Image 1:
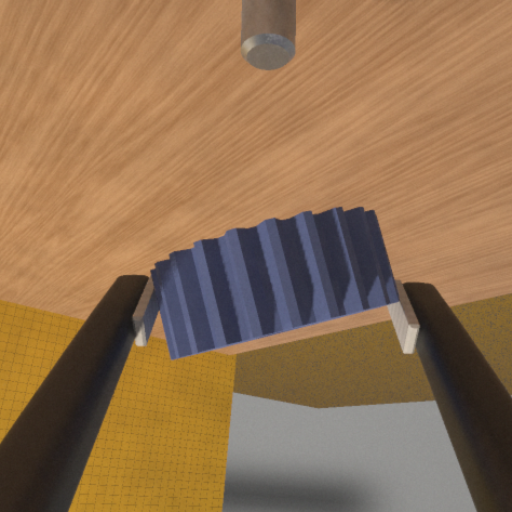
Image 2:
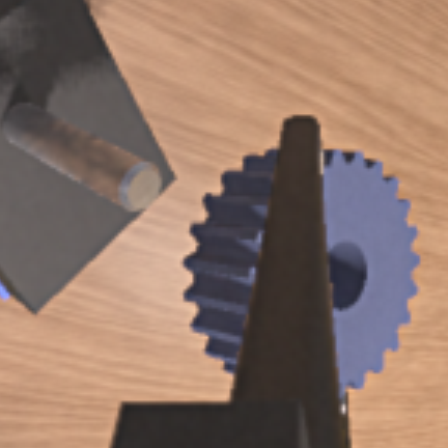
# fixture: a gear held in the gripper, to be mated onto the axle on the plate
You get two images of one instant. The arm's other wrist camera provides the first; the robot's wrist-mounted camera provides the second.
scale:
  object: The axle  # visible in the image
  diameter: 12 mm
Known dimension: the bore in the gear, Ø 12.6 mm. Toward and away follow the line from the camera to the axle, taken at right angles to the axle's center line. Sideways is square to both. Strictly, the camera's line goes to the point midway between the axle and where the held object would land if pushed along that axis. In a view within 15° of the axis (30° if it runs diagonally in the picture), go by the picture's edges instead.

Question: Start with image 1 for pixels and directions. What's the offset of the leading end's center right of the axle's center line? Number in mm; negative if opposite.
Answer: -0.1
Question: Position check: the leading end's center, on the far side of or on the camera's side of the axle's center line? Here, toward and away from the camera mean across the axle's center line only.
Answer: Camera's side
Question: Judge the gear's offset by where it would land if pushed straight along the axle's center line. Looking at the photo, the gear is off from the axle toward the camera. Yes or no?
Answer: Yes
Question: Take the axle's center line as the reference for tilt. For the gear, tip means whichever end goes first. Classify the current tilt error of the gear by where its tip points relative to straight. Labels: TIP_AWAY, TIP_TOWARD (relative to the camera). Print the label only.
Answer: TIP_TOWARD
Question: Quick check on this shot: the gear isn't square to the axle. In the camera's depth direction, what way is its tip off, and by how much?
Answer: Toward the camera, 3°
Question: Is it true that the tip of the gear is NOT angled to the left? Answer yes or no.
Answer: no
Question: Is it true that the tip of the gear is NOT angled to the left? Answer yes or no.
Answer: no
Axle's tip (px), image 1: [267, 57]
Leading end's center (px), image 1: [263, 247]
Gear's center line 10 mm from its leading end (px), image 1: [276, 296]
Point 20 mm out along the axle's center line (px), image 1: [266, 143]
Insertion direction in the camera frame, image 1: [0.02, -0.99, 0.16]
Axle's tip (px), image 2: [144, 189]
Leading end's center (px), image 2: [275, 266]
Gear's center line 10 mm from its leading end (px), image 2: [314, 271]
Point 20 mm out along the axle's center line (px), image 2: [203, 219]
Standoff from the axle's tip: 43.3 mm
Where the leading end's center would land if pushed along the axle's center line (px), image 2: [135, 194]
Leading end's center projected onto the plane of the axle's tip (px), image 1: [267, 49]
